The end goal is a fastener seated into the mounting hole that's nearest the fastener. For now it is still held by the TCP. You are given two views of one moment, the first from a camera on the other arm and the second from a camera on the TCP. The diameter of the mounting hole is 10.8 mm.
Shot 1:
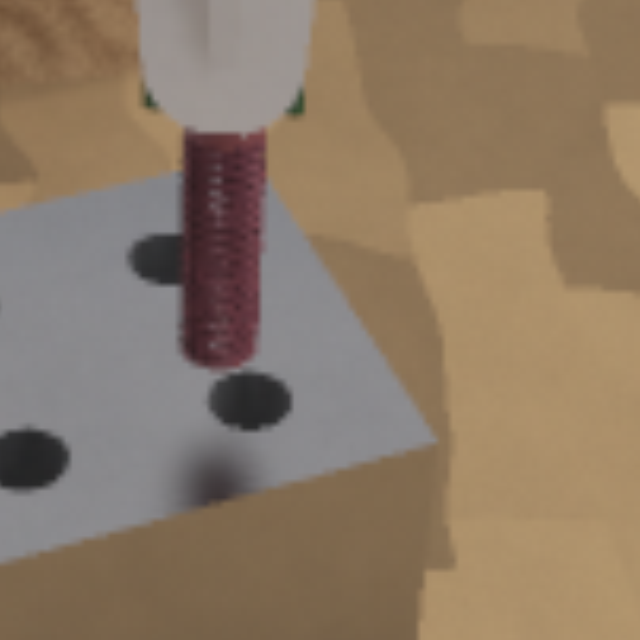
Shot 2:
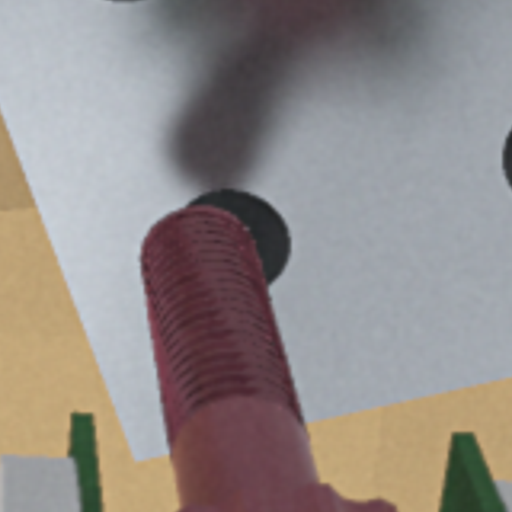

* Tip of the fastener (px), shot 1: [218, 349]
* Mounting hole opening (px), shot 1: [249, 400]
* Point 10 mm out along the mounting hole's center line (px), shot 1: [250, 342]
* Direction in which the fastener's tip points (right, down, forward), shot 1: [-0.05, 0.82, 0.57]
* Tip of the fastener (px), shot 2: [197, 255]
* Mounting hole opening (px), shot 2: [229, 244]
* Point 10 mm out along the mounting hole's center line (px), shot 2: [225, 295]
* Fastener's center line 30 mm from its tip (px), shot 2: [240, 453]
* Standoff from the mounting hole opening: 11.1 mm
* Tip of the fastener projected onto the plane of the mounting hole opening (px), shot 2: [203, 200]
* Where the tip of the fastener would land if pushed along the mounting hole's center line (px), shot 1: [217, 414]

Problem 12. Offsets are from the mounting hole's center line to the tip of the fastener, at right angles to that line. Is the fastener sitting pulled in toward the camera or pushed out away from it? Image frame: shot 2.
Pulled in toward the camera, 4.0 mm.

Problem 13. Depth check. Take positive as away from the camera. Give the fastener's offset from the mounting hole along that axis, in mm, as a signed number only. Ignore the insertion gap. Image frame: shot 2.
-4.0

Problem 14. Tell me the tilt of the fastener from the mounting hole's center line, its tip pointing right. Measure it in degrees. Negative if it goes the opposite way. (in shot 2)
-9

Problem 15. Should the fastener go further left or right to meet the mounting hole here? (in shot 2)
right

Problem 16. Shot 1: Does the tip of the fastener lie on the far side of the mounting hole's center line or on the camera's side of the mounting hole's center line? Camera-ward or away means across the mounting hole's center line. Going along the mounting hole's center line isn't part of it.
Camera's side

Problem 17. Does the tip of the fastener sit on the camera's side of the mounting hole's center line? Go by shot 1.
Yes
